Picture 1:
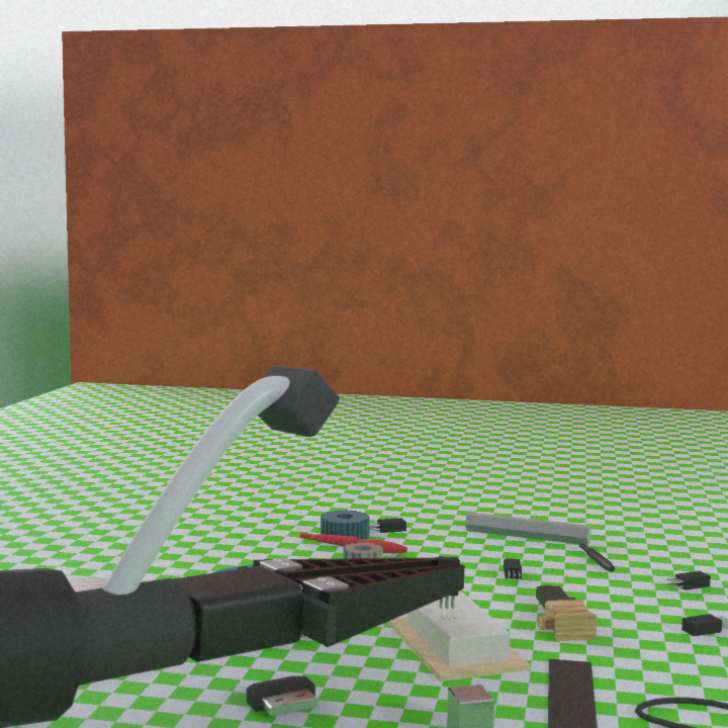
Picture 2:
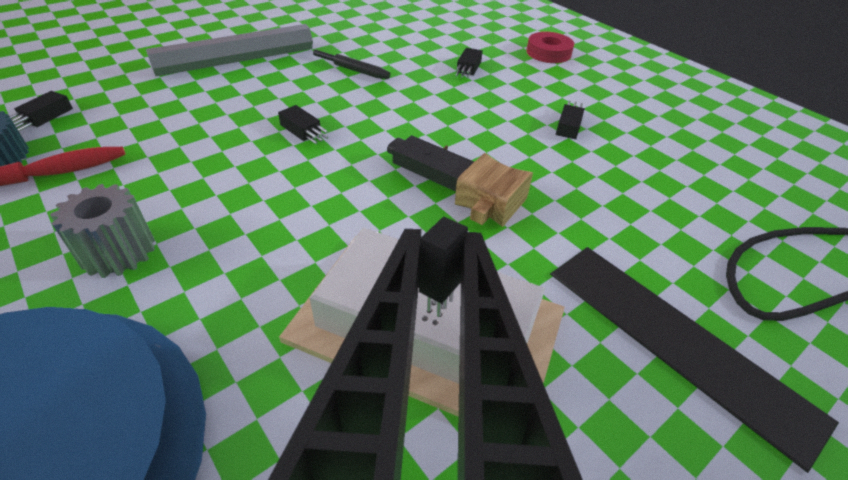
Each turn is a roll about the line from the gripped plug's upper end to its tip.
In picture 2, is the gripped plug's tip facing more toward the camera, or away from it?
Away

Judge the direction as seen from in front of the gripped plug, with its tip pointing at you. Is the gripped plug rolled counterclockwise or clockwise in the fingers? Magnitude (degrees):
Counterclockwise, 31.0°

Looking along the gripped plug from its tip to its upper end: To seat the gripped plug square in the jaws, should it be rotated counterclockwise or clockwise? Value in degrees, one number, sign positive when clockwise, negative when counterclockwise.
+31.0

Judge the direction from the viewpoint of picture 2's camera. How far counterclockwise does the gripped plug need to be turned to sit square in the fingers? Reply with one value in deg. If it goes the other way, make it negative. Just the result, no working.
+31.0
